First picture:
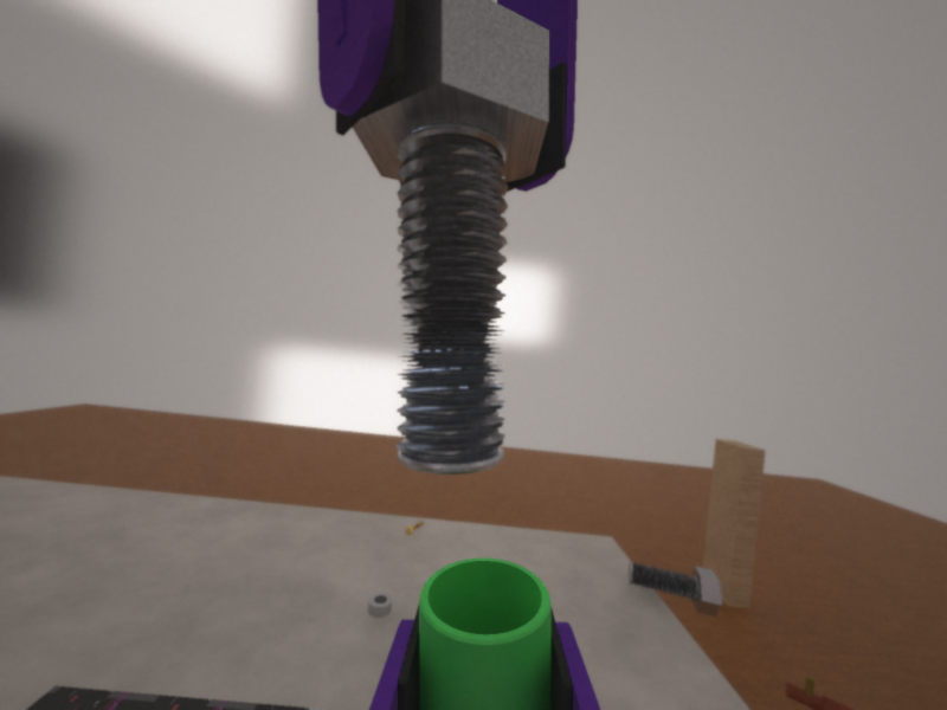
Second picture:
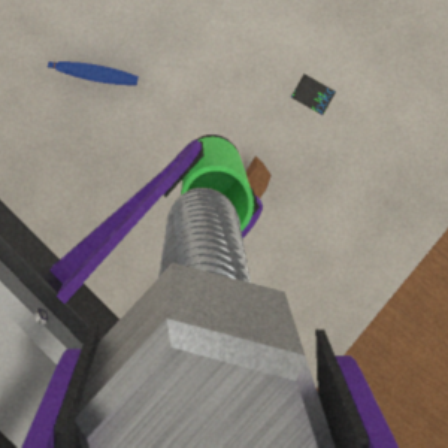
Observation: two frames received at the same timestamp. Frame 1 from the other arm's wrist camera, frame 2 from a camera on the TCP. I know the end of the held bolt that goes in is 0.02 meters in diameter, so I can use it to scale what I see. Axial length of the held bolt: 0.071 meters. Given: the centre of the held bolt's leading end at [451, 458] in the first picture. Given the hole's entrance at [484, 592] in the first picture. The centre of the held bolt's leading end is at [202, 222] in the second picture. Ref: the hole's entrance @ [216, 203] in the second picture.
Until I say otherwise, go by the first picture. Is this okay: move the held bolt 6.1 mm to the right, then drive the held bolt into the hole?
Yes. It's already straight, so go ahead.

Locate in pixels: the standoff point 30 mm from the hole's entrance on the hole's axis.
[484, 429]

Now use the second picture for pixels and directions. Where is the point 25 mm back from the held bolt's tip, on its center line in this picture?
[204, 271]

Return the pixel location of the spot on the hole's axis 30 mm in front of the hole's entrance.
[221, 246]

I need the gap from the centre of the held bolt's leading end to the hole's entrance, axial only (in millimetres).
24.8

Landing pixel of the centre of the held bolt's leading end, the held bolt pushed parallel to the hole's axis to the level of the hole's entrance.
[202, 190]

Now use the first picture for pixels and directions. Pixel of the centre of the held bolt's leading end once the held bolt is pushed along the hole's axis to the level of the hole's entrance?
[451, 593]

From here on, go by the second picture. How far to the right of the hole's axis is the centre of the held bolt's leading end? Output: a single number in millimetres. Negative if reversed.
-4.5

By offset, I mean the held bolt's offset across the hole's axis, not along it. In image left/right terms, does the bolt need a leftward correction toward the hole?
No
